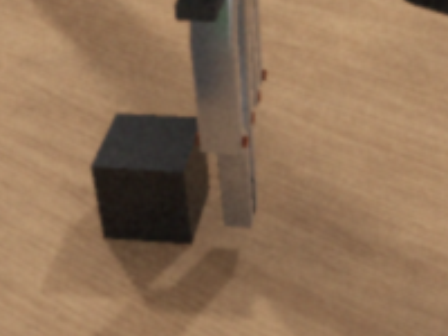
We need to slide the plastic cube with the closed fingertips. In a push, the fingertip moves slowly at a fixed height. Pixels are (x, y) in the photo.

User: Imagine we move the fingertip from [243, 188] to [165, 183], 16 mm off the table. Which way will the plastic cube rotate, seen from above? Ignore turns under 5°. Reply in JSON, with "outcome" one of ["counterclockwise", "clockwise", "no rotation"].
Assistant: {"outcome": "no rotation"}
